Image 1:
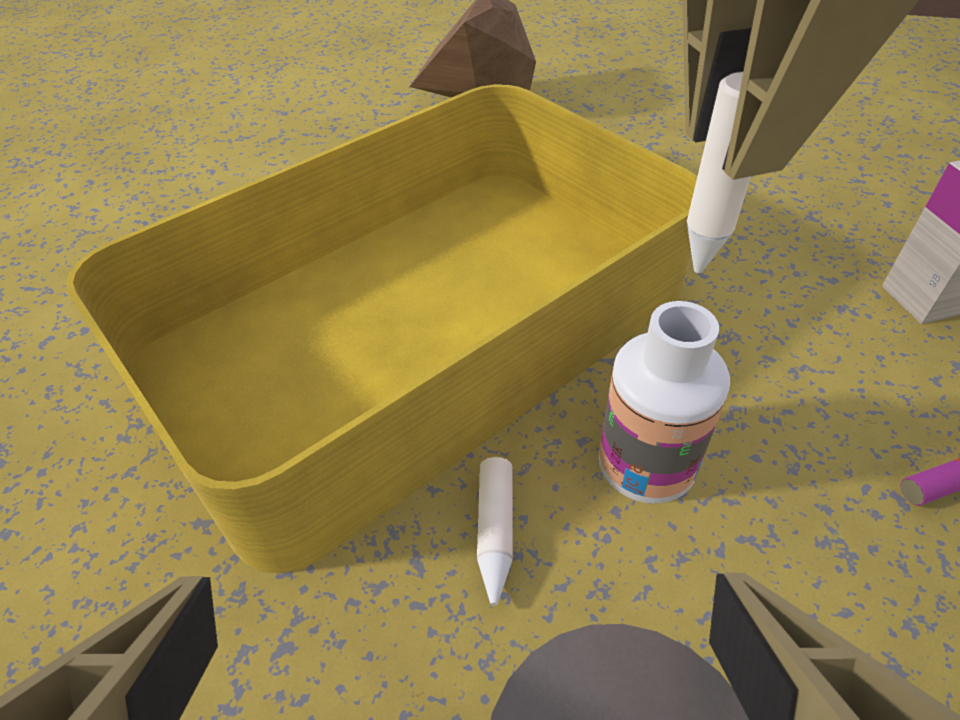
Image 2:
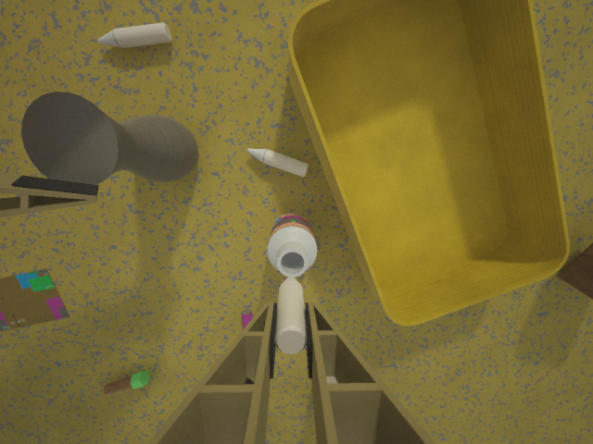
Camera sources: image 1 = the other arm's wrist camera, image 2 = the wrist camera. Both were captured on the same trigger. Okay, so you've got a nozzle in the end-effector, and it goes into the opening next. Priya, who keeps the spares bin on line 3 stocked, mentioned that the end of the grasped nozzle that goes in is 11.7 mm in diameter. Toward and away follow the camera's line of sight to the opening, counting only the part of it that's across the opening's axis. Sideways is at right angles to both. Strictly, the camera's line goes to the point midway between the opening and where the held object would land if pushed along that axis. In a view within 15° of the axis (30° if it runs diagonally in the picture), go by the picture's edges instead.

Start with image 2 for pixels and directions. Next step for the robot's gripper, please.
It's lined up and straight, so slide it straight in.

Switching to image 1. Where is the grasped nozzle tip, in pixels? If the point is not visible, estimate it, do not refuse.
(698, 270)

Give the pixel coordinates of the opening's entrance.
(684, 323)

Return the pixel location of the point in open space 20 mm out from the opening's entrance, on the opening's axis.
(698, 273)

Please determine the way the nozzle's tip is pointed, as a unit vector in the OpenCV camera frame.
[0.03, 0.67, 0.74]

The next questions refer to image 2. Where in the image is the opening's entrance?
(292, 263)

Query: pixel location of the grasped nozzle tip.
(290, 276)

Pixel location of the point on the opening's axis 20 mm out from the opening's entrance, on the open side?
(292, 276)

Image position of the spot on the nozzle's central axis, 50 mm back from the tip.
(291, 334)

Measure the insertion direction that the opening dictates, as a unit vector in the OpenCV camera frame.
[-0.02, -0.24, 0.97]

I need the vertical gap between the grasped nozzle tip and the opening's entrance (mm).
22.5 mm

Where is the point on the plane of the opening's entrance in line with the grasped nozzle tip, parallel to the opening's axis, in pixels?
(290, 261)

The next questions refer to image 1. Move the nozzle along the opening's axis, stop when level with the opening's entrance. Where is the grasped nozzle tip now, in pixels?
(682, 327)

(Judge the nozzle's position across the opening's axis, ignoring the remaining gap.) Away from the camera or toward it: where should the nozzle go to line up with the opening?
Away from it

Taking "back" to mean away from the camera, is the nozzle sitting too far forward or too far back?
too far forward
